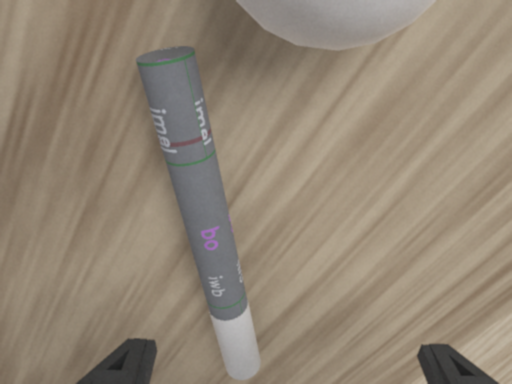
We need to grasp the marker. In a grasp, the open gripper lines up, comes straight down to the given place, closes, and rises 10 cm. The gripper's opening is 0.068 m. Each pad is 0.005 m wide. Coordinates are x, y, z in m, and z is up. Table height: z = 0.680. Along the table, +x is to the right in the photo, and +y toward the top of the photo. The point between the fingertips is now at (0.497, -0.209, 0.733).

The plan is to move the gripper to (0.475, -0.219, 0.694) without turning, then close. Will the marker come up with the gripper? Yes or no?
No
